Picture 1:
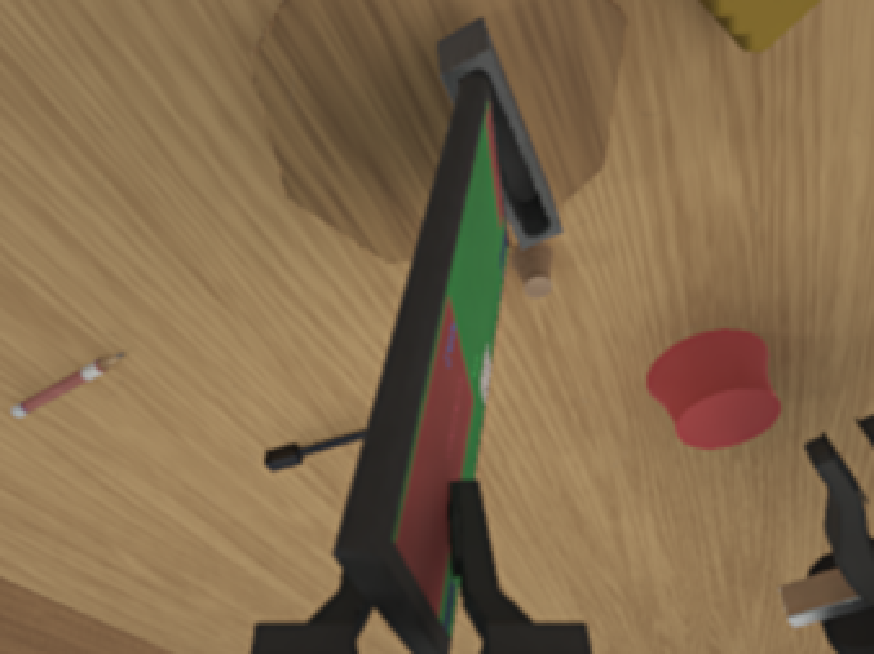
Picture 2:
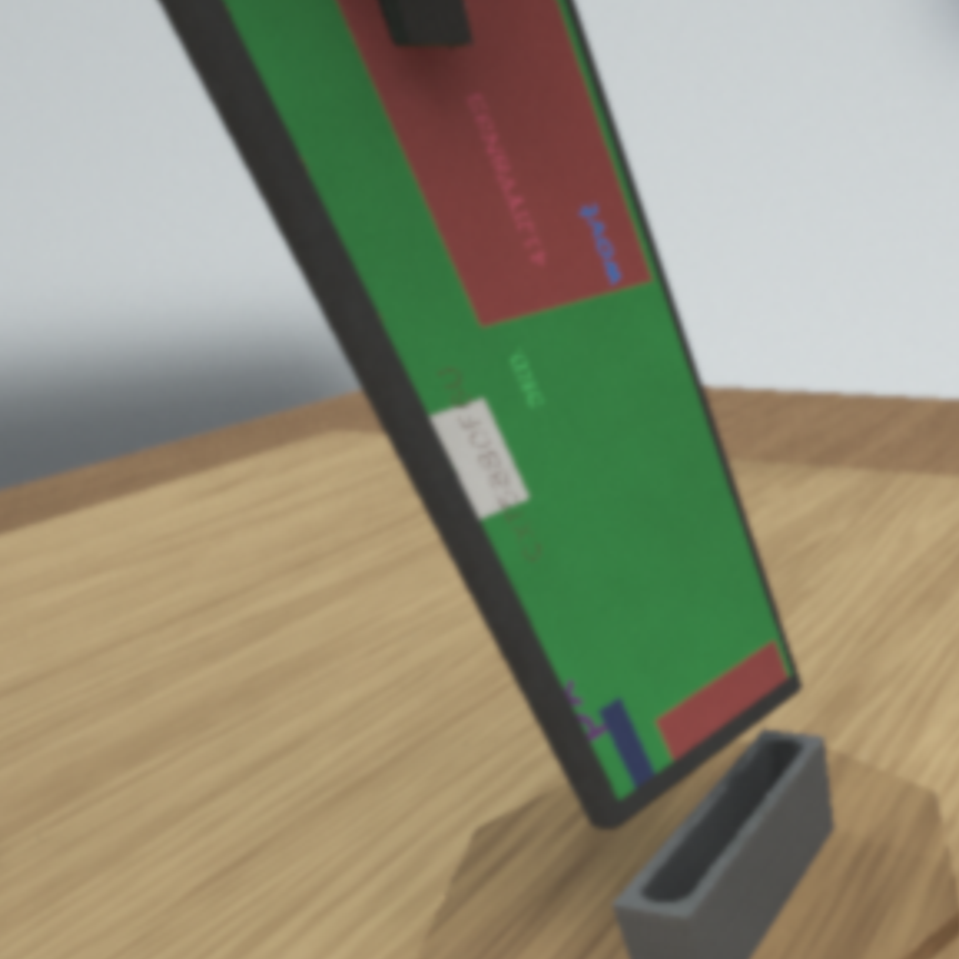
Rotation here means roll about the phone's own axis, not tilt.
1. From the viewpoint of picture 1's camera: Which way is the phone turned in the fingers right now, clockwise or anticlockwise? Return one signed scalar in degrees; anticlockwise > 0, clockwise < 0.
+13
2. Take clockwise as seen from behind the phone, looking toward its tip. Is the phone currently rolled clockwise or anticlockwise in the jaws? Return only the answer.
Anticlockwise
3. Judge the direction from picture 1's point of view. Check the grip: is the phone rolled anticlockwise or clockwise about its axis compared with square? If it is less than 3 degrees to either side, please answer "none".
Anticlockwise
